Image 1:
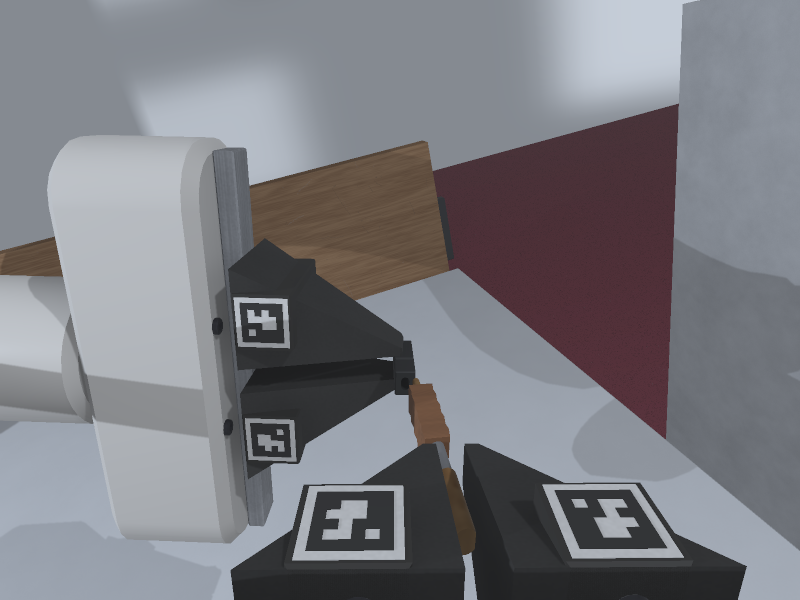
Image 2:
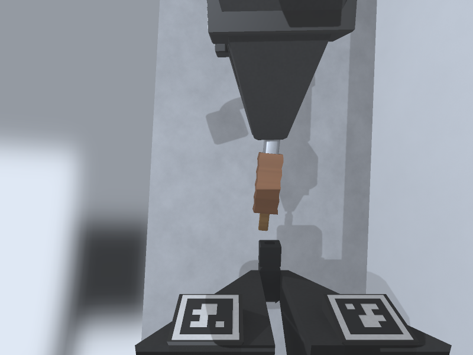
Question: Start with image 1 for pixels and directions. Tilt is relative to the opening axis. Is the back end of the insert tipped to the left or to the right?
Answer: right
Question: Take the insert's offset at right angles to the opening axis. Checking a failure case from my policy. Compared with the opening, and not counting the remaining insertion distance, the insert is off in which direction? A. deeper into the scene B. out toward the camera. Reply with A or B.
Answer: B
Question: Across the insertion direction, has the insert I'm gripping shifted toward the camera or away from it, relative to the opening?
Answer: It has shifted toward the camera.
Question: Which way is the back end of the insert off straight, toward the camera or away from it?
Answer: Away from the camera, by 6°.
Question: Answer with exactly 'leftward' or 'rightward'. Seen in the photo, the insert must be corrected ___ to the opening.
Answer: leftward
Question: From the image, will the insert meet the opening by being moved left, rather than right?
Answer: Yes
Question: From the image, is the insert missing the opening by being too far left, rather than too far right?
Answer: No
